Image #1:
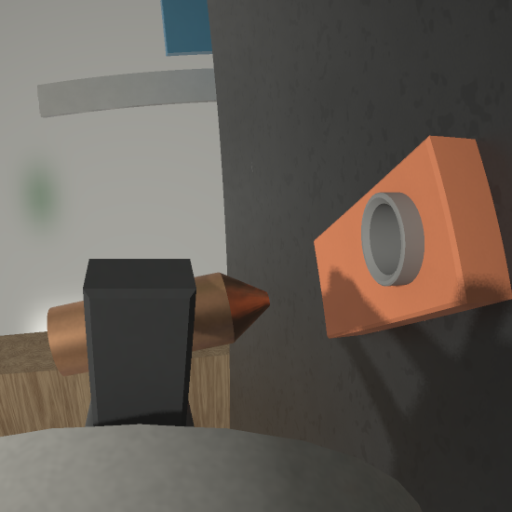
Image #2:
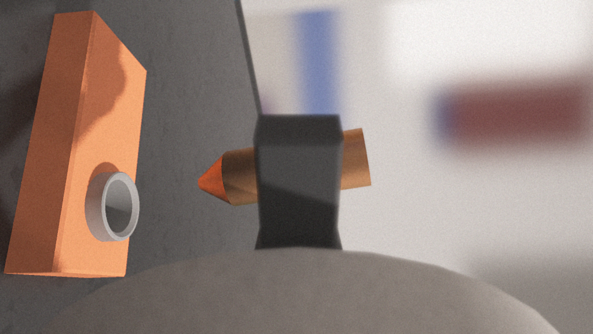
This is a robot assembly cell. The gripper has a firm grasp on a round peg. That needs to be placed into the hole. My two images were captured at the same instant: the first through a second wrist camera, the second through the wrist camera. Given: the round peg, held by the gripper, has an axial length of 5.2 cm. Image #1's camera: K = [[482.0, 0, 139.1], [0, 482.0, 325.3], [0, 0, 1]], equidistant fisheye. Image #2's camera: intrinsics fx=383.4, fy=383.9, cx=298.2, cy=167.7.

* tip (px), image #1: [267, 299]
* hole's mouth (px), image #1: [380, 239]
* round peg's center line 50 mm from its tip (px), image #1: [64, 340]
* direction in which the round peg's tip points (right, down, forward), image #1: [0.98, -0.20, -0.09]
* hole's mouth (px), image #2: [122, 205]
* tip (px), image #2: [200, 183]
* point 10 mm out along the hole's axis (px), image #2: [150, 204]
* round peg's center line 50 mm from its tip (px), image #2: [361, 157]
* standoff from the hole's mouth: 32 mm
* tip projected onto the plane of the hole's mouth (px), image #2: [103, 189]
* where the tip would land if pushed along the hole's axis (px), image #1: [383, 289]
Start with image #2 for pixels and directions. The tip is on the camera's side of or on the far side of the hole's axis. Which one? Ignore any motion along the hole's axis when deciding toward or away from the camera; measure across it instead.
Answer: camera's side
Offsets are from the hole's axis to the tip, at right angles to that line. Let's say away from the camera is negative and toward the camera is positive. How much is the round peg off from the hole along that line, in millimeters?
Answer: +11 mm
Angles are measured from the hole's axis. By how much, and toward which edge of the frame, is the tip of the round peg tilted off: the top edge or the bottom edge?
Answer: 6° toward the bottom edge
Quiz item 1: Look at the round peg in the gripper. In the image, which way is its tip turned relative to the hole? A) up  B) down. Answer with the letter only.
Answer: B
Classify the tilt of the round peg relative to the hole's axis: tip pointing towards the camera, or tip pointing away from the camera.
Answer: away
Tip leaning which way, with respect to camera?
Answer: Away from the camera.
